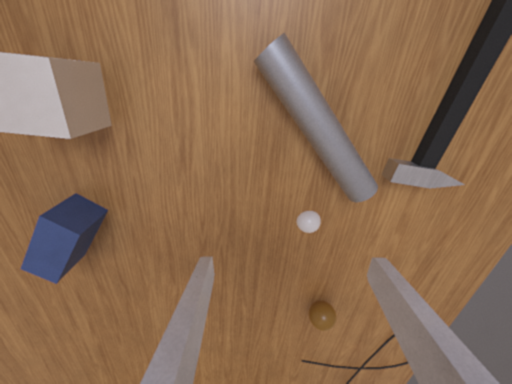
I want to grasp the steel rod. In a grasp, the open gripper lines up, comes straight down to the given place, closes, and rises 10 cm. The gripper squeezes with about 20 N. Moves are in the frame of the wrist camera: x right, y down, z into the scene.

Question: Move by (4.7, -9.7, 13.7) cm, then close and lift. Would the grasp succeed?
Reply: No

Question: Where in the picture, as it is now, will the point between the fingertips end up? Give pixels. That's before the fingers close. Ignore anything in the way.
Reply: (317, 122)

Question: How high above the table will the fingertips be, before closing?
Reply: 2.3 cm

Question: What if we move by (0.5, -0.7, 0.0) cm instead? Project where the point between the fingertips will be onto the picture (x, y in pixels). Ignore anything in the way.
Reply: (303, 247)

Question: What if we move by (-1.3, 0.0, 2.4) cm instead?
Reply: (256, 249)

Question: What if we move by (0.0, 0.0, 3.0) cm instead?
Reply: (282, 246)

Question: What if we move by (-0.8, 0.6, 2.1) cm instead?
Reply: (267, 263)
